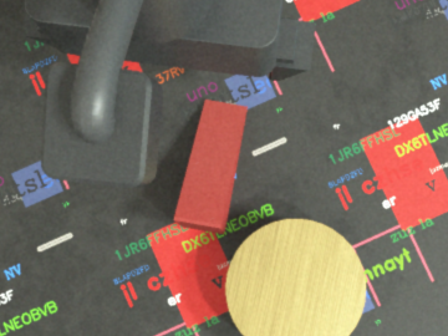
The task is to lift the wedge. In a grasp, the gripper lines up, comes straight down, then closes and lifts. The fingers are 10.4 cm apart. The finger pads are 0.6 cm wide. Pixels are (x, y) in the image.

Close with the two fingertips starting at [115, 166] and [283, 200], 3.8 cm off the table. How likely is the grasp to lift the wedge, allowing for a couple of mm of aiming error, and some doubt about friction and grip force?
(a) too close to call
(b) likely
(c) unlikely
c
